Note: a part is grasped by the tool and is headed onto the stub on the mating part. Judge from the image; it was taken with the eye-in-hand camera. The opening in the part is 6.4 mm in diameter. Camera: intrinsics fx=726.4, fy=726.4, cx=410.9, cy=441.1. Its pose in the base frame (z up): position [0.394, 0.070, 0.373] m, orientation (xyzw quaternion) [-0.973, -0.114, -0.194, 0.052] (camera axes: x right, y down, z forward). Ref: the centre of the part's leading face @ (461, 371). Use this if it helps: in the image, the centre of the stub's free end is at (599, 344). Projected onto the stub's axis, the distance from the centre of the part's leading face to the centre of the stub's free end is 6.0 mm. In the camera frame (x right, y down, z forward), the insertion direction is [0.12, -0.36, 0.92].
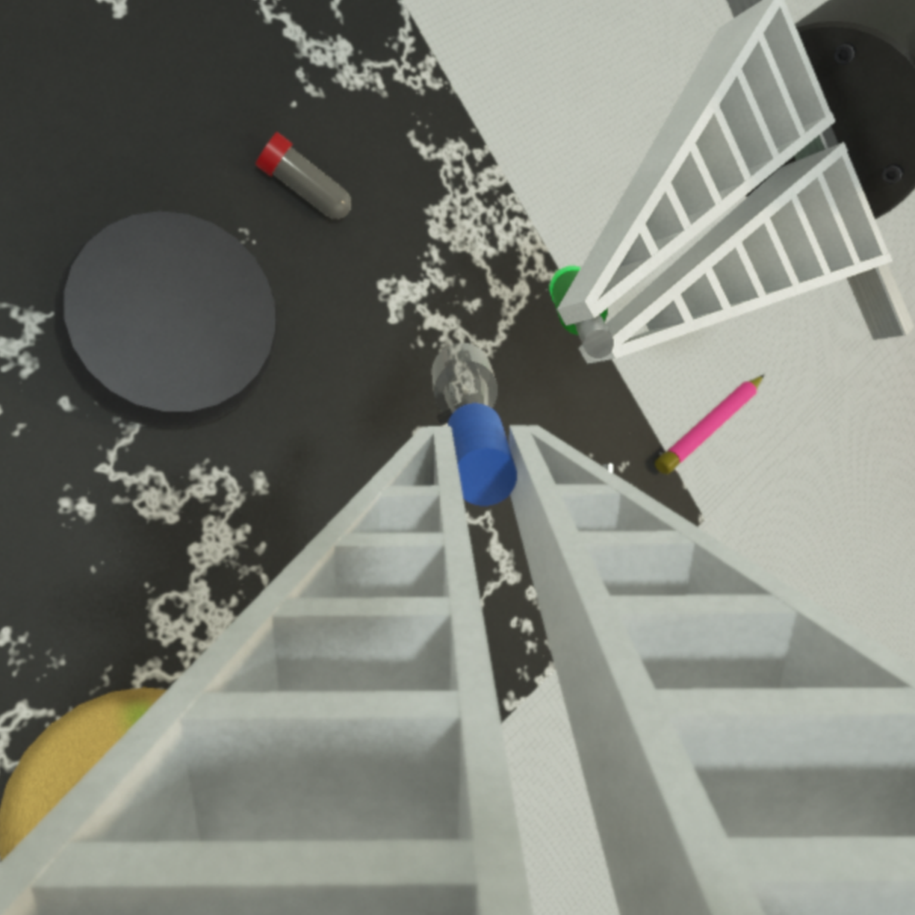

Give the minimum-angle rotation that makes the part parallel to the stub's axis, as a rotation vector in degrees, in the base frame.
[2, -6, -3]

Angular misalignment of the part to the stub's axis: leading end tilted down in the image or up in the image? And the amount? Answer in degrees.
Up, 1 deg

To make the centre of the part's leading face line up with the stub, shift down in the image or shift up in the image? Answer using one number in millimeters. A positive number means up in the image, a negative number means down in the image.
5.0

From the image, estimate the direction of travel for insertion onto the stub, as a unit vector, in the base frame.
[0.36, 0.51, -0.78]

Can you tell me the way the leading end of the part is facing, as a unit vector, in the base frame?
[0.25, 0.50, -0.83]

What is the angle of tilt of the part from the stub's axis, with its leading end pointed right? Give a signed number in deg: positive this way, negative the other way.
-7
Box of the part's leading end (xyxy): [432, 342, 490, 398]
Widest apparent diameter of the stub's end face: 31 px
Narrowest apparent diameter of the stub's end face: 28 px
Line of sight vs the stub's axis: 15 deg
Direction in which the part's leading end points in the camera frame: [0.00, -0.38, 0.93]
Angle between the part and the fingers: 0 deg
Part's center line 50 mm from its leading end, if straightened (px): (440, 468)
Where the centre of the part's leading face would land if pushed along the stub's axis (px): (462, 363)
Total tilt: 7 deg
